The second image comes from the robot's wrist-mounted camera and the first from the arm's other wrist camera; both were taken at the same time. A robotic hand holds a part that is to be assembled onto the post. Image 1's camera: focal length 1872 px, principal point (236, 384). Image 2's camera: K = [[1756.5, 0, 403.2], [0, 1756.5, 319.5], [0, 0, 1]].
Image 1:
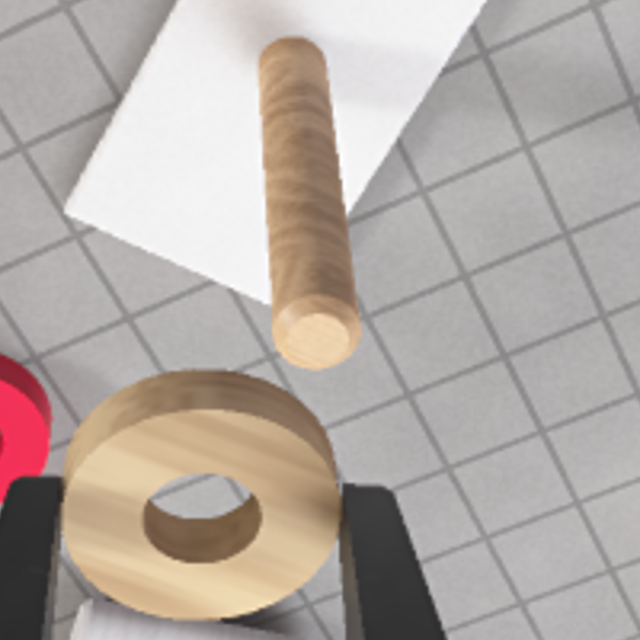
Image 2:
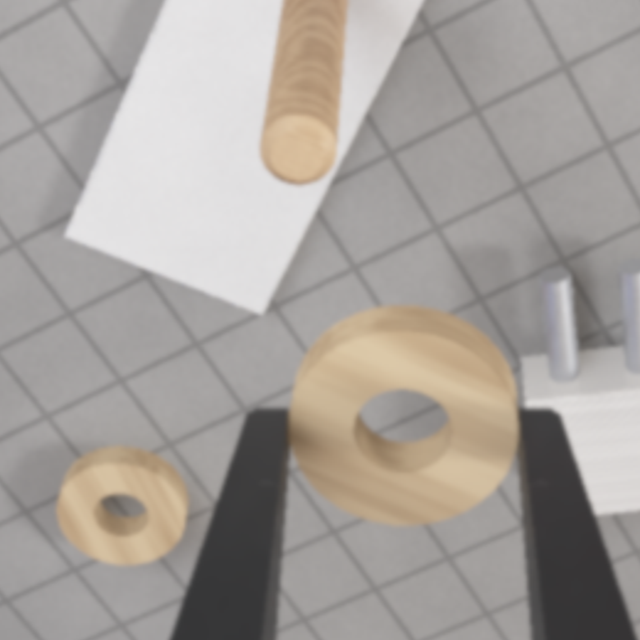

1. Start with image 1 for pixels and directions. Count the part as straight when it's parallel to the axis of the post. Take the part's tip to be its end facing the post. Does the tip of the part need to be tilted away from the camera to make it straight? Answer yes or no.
yes
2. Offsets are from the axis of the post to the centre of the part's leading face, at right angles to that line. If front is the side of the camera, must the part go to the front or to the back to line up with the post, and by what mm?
To the back, 10.2 mm.
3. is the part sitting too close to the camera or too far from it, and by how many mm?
too close to the camera, 10.2 mm
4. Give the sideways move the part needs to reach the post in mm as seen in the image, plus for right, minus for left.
+10.7 mm
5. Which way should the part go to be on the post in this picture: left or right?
right
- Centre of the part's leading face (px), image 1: (199, 475)
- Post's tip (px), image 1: (317, 340)
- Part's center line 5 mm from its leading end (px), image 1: (201, 517)
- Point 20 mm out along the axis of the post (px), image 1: (329, 466)
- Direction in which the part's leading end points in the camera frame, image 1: [-0.05, -0.61, 0.79]
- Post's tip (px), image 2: (297, 156)
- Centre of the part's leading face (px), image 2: (405, 401)
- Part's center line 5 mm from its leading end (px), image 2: (403, 430)
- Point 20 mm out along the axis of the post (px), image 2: (287, 246)
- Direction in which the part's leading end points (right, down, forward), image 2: [0.04, -0.48, 0.87]
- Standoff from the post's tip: 33.7 mm
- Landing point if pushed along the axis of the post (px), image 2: (404, 230)
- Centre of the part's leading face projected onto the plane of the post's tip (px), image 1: (199, 253)
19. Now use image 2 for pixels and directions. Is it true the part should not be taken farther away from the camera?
Yes
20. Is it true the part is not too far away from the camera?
No
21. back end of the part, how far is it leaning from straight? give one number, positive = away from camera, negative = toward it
-3°
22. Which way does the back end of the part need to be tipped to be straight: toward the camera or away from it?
The back end needs to be tipped away from the camera.
